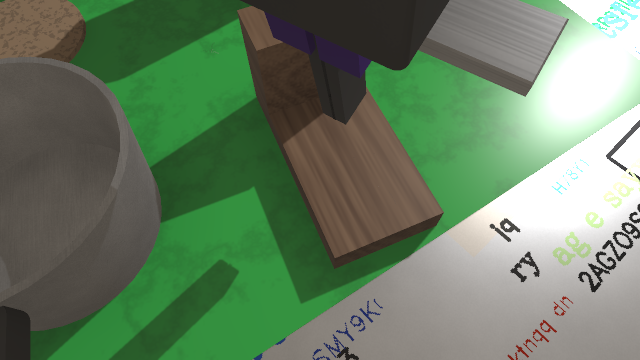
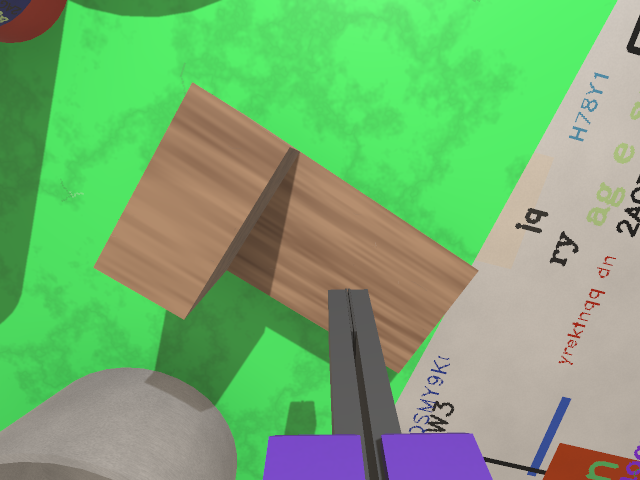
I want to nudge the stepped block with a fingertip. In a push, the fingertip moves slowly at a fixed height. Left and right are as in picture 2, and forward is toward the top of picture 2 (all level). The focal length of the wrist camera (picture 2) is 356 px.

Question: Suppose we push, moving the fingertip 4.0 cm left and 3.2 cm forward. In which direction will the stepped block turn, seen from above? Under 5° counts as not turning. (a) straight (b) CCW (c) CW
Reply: a
